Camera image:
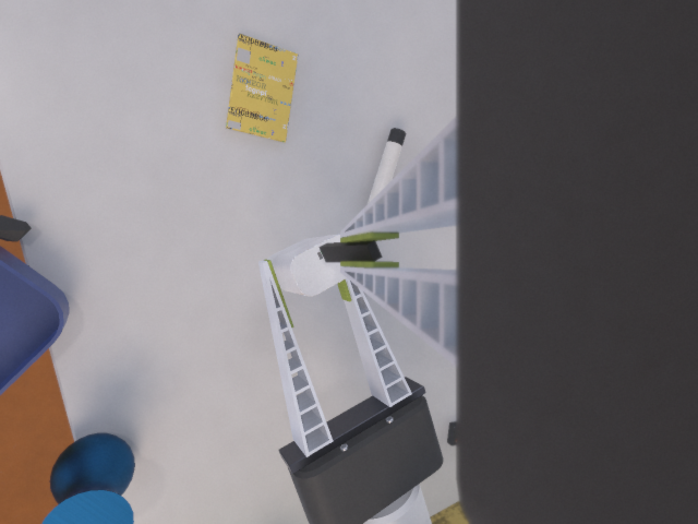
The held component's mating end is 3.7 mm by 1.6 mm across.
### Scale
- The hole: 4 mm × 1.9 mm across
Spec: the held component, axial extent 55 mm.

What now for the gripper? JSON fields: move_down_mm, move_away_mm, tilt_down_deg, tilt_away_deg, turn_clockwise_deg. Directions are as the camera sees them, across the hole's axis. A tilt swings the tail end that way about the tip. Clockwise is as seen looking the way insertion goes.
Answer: {"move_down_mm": 1.3, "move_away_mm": 0.8, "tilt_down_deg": 0, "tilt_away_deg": 0, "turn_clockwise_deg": 0}

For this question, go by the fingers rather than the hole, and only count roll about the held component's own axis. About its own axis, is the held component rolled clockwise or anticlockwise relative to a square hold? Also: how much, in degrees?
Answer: Hard to tell from this view: probably between 8° anticlockwise and 46° anticlockwise. I'd look again from closer, or from another side.

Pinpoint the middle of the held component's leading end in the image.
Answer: [322, 252]

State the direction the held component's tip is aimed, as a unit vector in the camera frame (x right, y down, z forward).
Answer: [-0.42, -0.01, 0.91]

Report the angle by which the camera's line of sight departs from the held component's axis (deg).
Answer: 21°

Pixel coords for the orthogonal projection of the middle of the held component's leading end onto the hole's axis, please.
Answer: [324, 255]

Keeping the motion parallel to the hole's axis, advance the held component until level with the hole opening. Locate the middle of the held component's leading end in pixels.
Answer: [318, 253]
